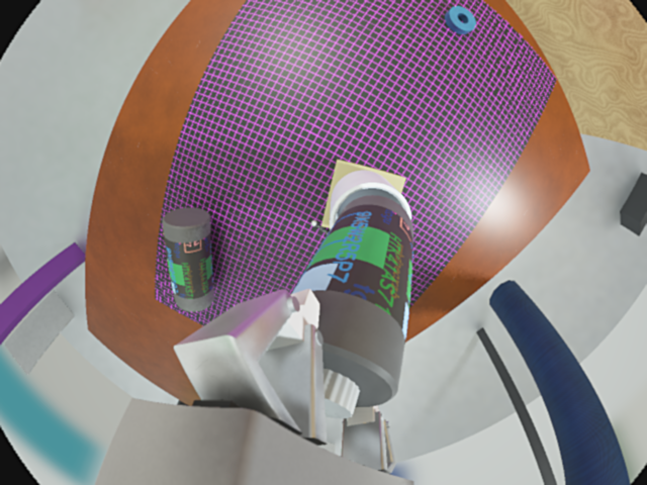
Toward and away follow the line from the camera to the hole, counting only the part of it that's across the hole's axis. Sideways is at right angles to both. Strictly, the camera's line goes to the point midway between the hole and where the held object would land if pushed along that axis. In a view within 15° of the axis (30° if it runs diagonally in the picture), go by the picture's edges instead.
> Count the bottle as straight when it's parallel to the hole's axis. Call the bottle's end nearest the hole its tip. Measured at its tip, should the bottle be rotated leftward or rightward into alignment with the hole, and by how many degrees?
Leftward, 18°

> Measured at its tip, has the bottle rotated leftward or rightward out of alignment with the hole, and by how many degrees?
Rightward, 18°

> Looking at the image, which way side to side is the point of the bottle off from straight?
Right
